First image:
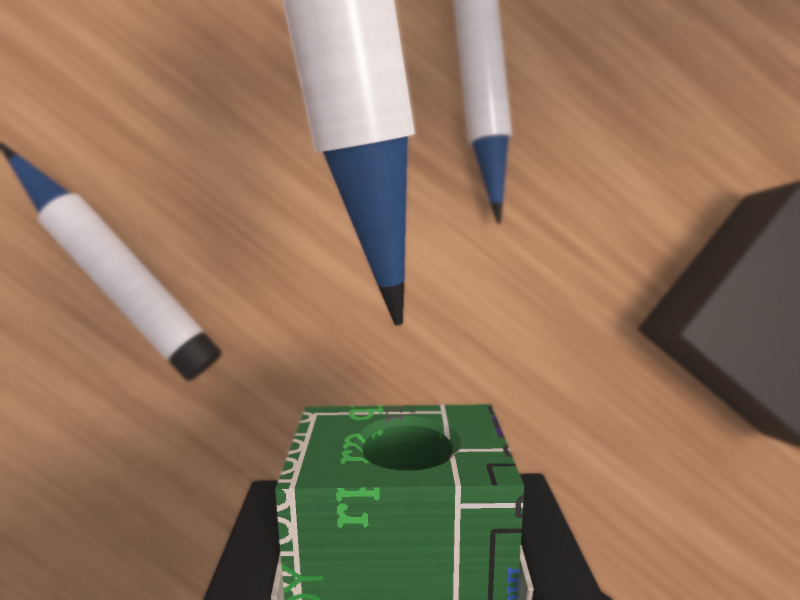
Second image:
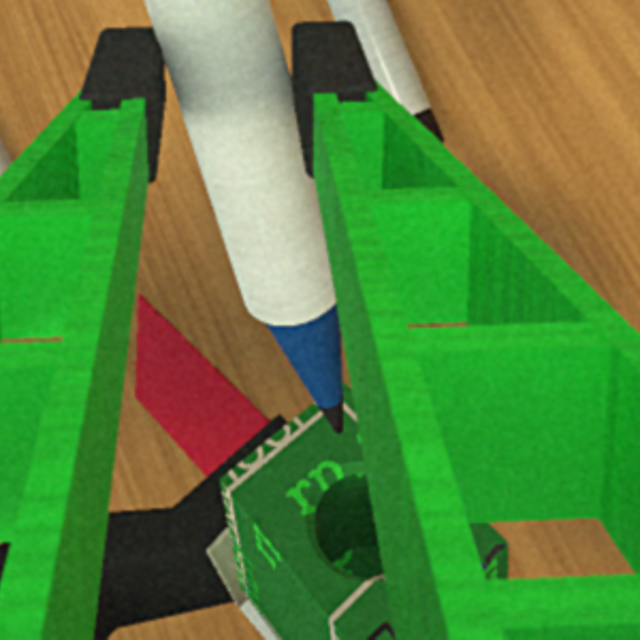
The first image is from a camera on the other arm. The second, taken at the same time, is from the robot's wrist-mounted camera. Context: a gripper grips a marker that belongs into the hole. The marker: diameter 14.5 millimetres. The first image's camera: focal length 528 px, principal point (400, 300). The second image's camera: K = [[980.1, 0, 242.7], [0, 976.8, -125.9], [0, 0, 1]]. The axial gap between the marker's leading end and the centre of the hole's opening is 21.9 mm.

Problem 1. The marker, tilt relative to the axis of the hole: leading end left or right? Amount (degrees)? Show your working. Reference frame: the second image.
Leading end at (338, 429)
50 mm back along its center line: (254, 154)
If it were straight, that would be at (312, 170)
The difference has a component of 57.7 px left
At about 7.85 px/mm, that's 57.7 / 7.85 = 7.4 mm
Its tail end leans asin(7.4 / 50) = 9° that way, so its leading end points right
Final answer: Right, 9 degrees
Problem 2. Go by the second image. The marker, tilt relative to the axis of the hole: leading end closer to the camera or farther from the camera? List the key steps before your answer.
Leading end at (338, 429)
50 mm back along its center line: (254, 154)
If it were straight, that would be at (312, 170)
The difference has a component of 24.9 px farther from the camera
At about 5.49 px/mm, that's 24.9 / 5.49 = 4.5 mm
Its tail end leans asin(4.5 / 50) = 5° that way, so its leading end points closer to the camera
Final answer: Closer
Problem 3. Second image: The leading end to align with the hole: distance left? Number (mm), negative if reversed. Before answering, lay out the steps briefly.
Leading end at (338, 429), hole at (363, 518)
Gap along the axis ≈ 21.9 mm
Pushed straight in, it lands at (348, 520)
Its miss has a component of 16.0 px left
Scale that way ≈ 6.4 px/mm
Offset = 16.0 / 6.4 = 2.5 mm
Final answer: -2.5
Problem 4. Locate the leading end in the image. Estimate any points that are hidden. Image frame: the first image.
(398, 323)
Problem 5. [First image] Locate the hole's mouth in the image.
(407, 440)
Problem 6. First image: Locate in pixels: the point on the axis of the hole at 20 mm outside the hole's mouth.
(407, 331)
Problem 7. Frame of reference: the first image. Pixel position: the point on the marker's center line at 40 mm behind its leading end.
(348, 53)
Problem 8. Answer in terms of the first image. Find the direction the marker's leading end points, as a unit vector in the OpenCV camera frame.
[0.17, 0.94, 0.31]
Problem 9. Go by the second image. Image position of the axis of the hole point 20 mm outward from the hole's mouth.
(356, 435)
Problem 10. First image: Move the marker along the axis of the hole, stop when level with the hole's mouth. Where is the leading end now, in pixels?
(400, 447)
